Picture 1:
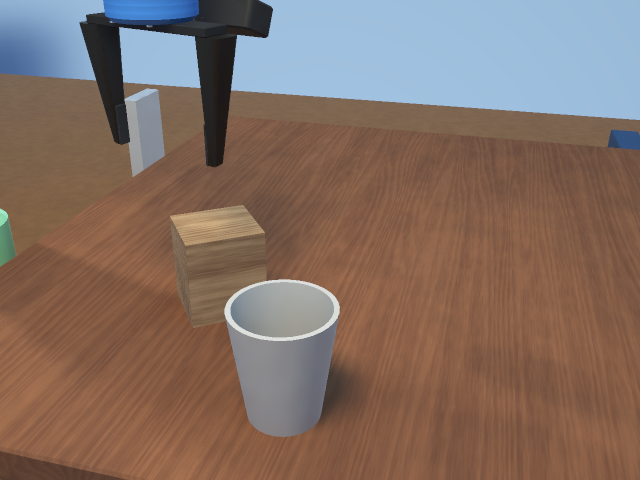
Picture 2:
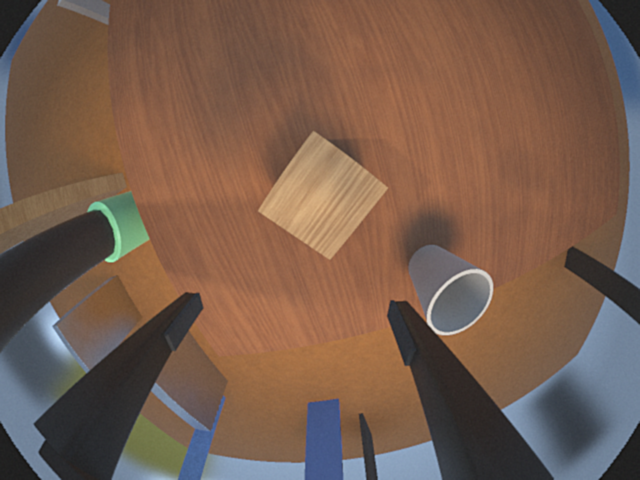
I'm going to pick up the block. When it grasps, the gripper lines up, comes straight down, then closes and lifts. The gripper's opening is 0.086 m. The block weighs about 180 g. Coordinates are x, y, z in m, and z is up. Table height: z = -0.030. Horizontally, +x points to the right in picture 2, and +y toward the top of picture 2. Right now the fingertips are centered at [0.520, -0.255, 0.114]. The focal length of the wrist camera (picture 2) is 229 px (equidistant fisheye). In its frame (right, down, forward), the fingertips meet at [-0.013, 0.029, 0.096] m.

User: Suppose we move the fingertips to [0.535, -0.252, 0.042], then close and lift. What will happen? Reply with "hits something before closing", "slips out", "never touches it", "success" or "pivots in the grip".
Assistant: slips out

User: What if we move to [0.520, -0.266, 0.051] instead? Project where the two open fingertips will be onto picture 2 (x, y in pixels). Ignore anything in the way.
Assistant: [243, 263] and [363, 267]

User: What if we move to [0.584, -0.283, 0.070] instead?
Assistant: [332, 300] and [448, 296]
